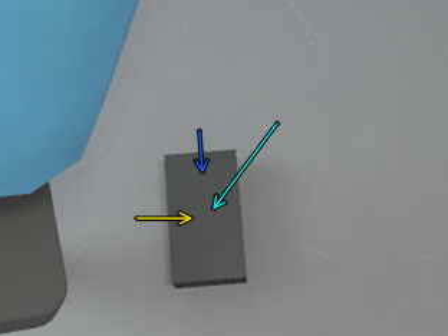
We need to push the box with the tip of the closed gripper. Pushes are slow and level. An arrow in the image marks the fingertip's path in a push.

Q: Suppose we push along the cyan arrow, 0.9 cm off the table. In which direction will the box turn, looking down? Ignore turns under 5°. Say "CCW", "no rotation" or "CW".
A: CCW
